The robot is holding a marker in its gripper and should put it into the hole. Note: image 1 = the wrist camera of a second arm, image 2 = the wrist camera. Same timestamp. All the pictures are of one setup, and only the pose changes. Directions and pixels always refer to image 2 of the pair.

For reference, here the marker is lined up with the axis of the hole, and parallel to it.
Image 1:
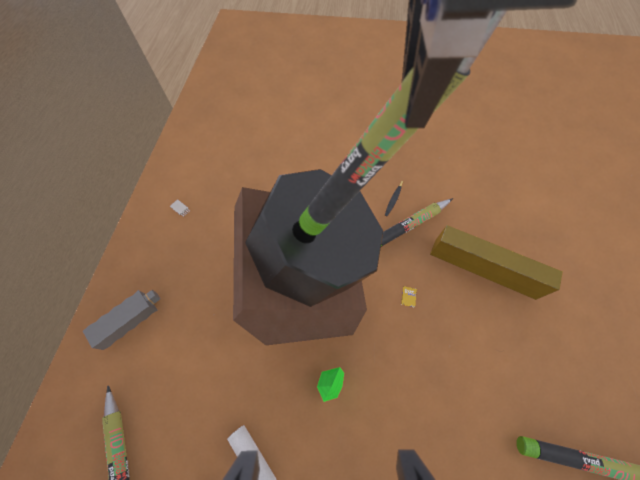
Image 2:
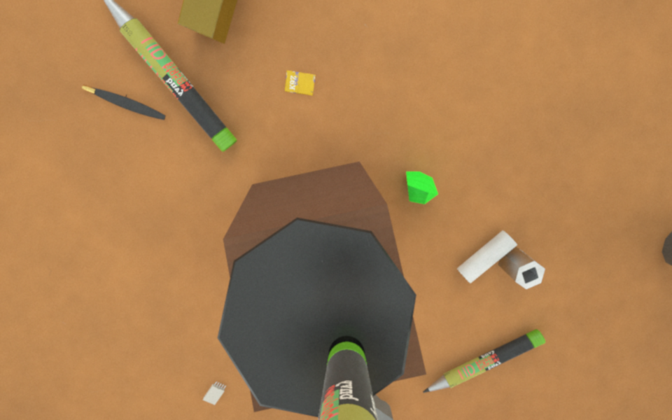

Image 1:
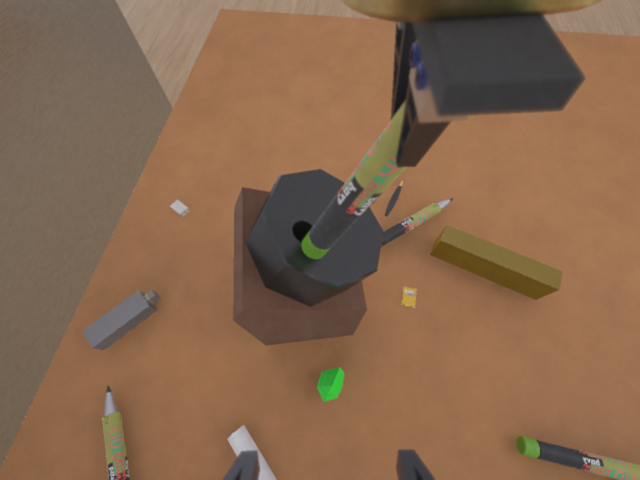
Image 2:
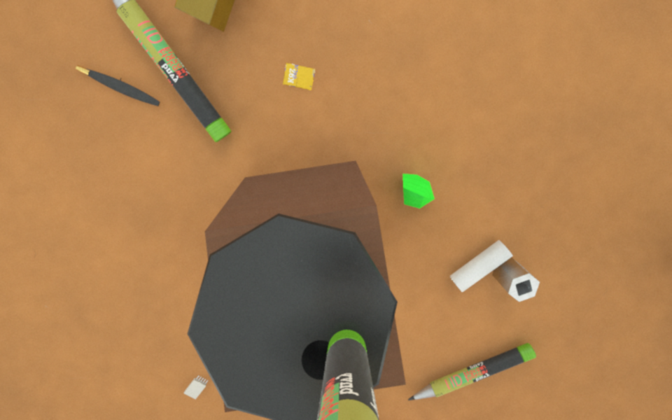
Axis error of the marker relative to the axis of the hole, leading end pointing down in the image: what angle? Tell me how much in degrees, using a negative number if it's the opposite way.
-3
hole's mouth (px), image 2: (320, 359)
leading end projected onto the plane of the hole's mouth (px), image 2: (346, 346)

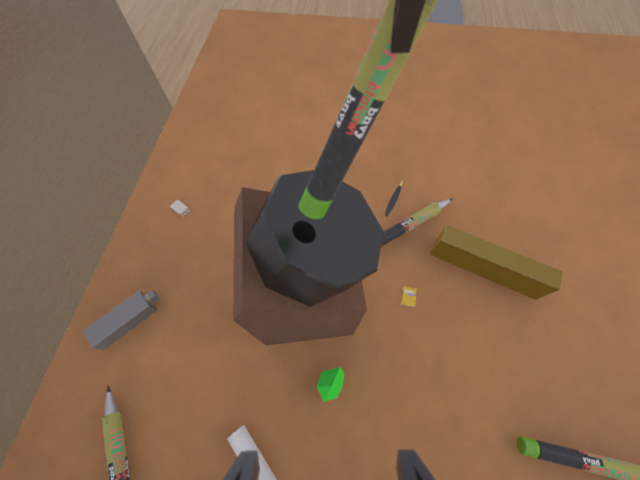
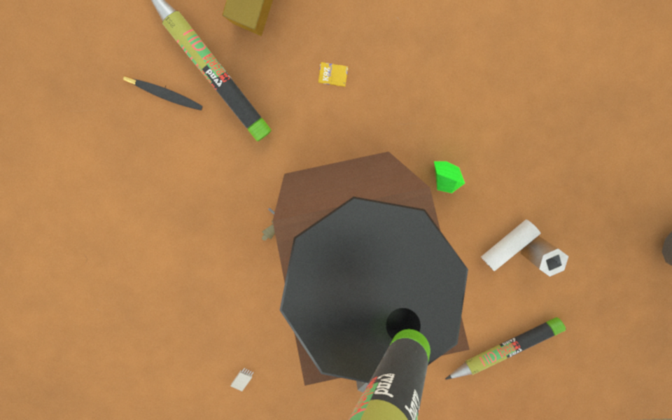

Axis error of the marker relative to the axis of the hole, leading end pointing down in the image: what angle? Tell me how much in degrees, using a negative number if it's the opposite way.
-4
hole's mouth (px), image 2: (403, 325)
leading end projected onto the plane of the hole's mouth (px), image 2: (402, 337)

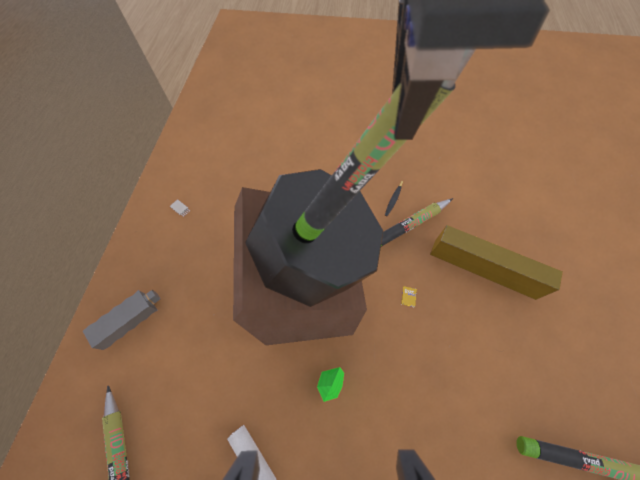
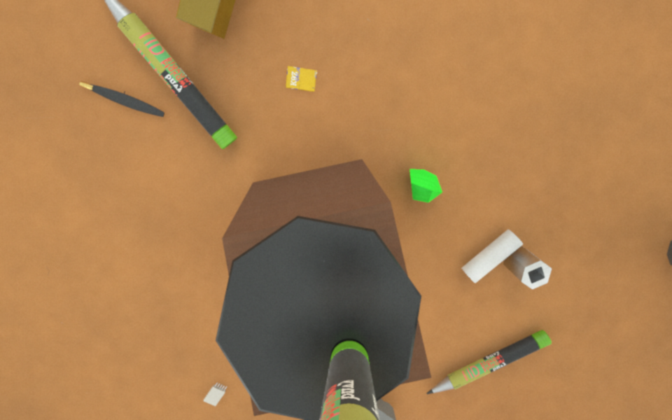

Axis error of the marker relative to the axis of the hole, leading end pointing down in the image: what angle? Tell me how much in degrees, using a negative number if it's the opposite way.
0
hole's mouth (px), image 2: (349, 357)
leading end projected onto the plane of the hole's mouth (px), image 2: (349, 357)

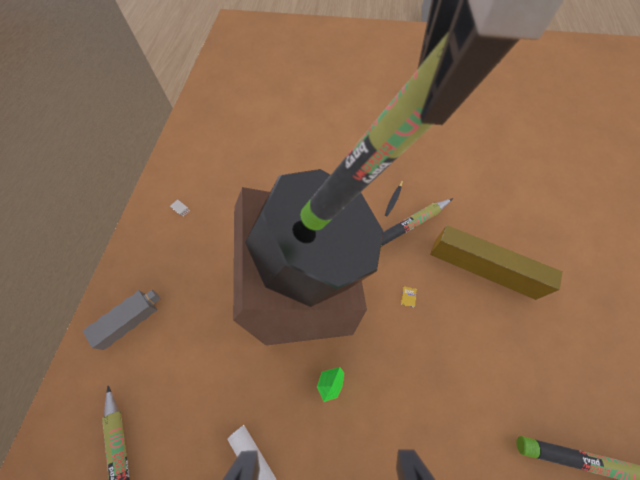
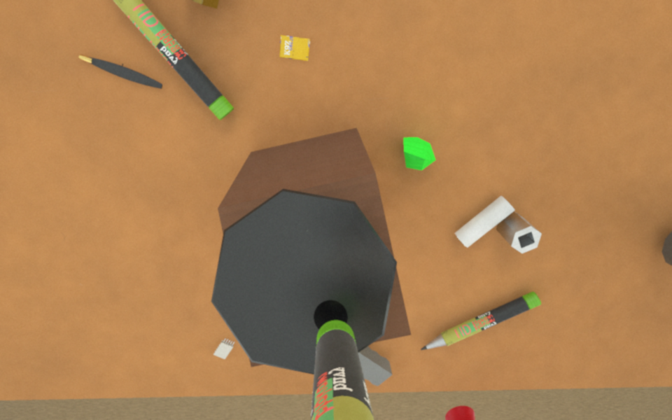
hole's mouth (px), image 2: (330, 317)
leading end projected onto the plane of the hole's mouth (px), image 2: (338, 324)

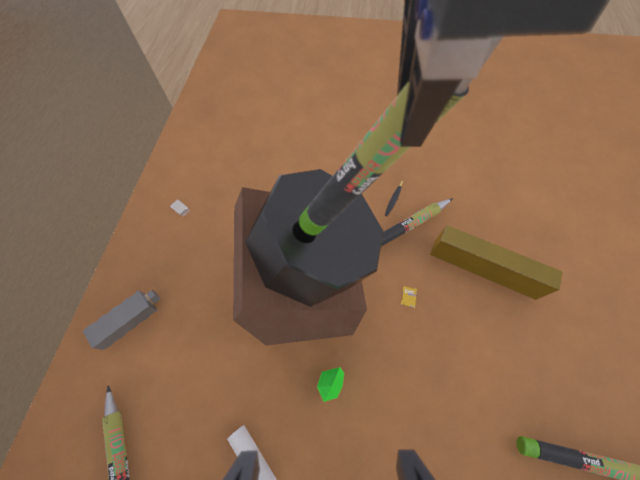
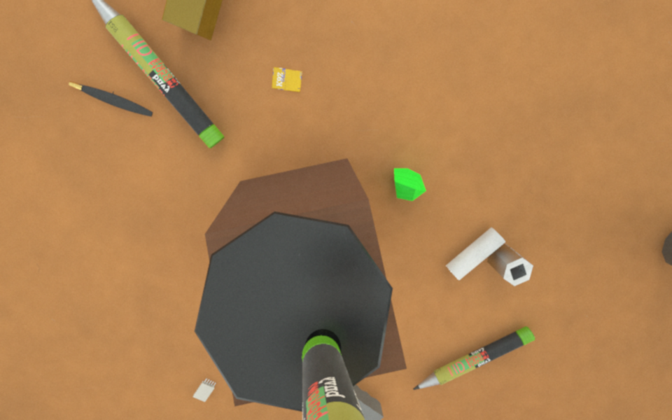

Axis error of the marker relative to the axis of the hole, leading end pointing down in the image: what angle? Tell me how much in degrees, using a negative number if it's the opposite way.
-2
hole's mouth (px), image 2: (322, 347)
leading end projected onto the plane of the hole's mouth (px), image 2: (322, 348)
